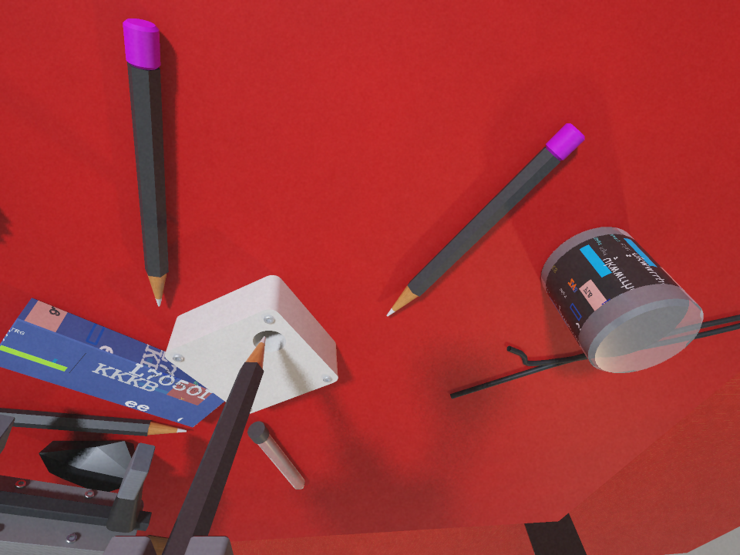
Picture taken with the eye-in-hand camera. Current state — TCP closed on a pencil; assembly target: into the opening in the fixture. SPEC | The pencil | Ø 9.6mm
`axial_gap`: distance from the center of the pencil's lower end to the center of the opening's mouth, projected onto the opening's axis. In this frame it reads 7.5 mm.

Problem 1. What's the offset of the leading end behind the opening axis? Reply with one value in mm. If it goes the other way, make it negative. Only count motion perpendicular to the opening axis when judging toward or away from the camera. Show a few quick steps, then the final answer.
Leading end at (264, 337), opening at (269, 341)
Gap along the axis ≈ 7.5 mm
Pushed straight in, it lands at (265, 324)
Its miss has a component of 16.5 px toward the viewer
Scale that way ≈ 1.44 px/mm
Offset = 16.5 / 1.44 = 11.5 mm
=> -11.5
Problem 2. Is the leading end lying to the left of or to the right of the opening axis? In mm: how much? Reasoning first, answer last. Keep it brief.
Leading end at (264, 337), opening at (269, 341)
Gap along the axis ≈ 7.5 mm
Pushed straight in, it lands at (265, 324)
Its miss has a component of 5.3 px to the left
Scale that way ≈ 2.23 px/mm
Offset = 5.3 / 2.23 = 2.4 mm
=> Left, 2.4 mm
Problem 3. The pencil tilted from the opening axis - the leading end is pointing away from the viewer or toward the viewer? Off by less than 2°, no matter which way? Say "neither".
Away
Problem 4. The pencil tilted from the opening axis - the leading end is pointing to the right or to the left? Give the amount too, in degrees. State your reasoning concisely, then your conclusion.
Leading end at (264, 337)
50 mm back along its center line: (230, 425)
If it were straight, that would be at (253, 446)
The difference has a component of 23.7 px to the left
At about 3.05 px/mm, that's 23.7 / 3.05 = 7.8 mm
Its tail end leans asin(7.8 / 50) = 9° that way, so its leading end points to the right
=> Right, 9°
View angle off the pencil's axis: 38°
